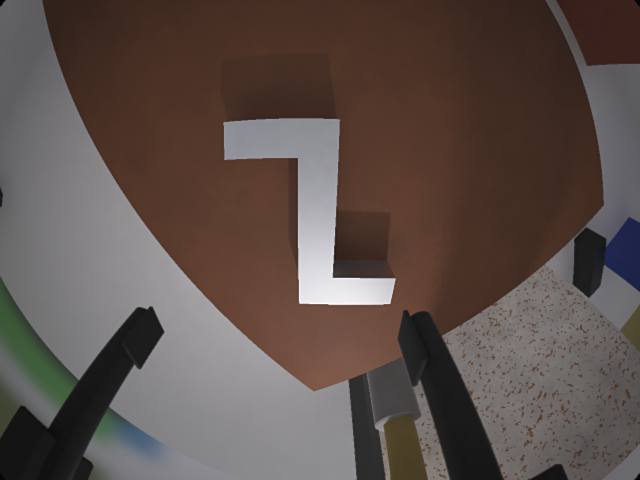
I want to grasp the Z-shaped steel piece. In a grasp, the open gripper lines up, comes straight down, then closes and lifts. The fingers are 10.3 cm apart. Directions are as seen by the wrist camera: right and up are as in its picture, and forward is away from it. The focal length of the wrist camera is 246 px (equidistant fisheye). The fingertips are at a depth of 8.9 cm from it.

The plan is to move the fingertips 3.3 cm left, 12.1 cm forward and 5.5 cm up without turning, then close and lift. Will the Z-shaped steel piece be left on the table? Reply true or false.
true

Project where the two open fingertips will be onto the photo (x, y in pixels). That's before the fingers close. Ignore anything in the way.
(206, 219) and (317, 213)
